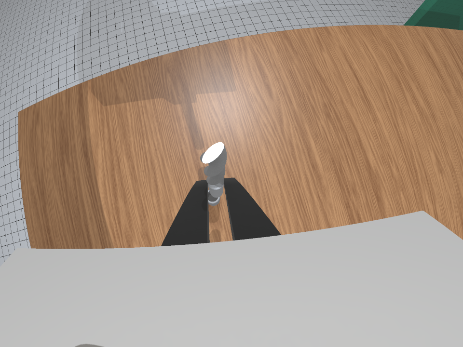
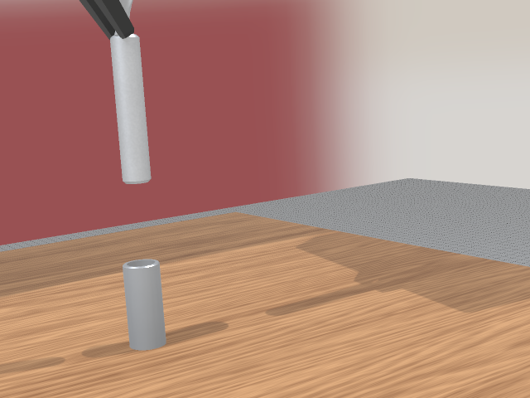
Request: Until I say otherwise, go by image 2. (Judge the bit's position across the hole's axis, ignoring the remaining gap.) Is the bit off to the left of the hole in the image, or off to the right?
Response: It's off to the right.
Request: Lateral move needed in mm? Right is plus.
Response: -1.0 mm
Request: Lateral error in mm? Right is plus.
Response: 1.0 mm
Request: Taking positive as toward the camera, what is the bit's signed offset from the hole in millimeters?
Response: +3.5 mm
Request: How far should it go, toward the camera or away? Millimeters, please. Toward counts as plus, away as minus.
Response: -3.5 mm
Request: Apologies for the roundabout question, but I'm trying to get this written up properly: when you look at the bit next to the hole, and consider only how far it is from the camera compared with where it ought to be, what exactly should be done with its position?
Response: Move it farther from the camera
